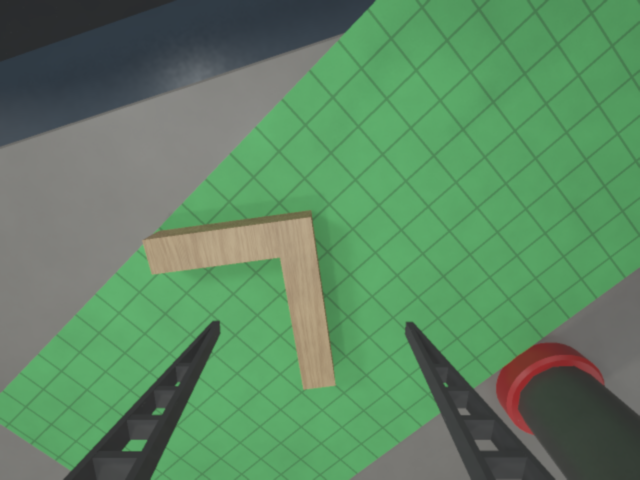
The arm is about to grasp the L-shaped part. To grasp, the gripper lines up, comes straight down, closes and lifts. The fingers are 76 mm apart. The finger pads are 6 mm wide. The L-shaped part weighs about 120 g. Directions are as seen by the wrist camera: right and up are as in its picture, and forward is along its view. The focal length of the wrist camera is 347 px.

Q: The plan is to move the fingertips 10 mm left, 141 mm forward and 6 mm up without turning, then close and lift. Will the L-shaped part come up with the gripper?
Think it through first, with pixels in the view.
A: Open fingertips: [257, 275] and [350, 276]
Their height above the table: 16 mm
Way in: clear.
The fingers overlap it by 12 mm from their tips.
Width at the pads: 28 mm
Once gripped, the pads press on it about 10° from head-on.
Weight: about 120 g
Center of mass: [272, 279], 25 mm horizontally from the middle of where it's gripped
The pads can hold that.
Answer: Yes

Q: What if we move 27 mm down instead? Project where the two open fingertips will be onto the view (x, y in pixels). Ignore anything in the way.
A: [220, 392] and [405, 392]

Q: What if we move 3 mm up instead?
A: [220, 320] and [405, 321]

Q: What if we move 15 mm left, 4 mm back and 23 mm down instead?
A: [180, 386] and [370, 386]

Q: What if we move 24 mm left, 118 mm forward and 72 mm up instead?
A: [233, 191] and [334, 192]

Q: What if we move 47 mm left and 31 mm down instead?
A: [105, 403] and [291, 403]

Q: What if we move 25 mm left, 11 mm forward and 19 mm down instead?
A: [170, 364] and [342, 364]

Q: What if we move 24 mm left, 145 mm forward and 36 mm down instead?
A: [242, 326] and [333, 326]
